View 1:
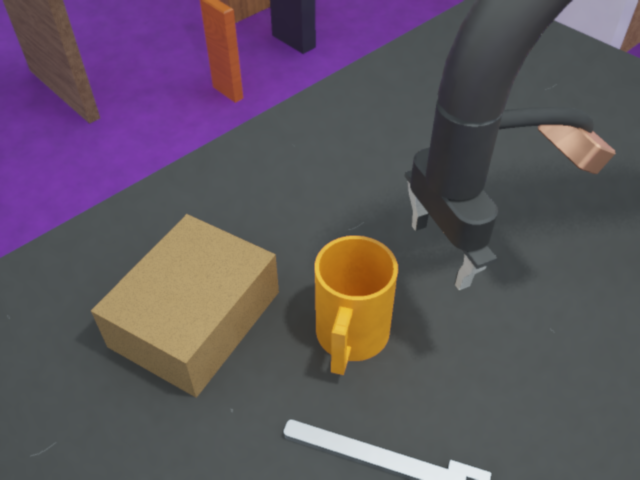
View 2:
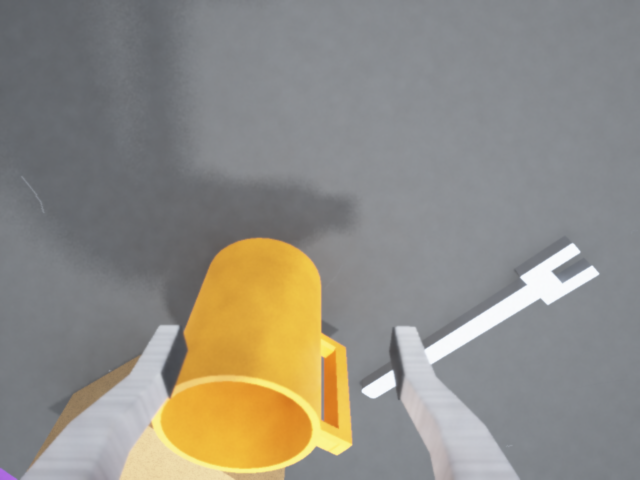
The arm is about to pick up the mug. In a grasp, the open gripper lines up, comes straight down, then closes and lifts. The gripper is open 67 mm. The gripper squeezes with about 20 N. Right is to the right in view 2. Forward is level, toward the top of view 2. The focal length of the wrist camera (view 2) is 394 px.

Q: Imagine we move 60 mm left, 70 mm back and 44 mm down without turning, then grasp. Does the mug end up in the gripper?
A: Yes
